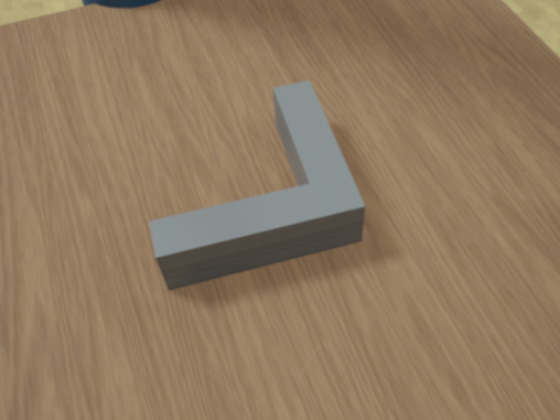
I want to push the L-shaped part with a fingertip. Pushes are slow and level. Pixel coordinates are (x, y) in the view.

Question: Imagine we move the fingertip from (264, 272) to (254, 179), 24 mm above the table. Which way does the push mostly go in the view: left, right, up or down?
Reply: up

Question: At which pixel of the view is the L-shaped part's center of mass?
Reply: (282, 194)

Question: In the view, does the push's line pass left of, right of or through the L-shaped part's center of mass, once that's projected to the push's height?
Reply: Left of it

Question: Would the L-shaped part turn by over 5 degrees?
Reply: Yes.
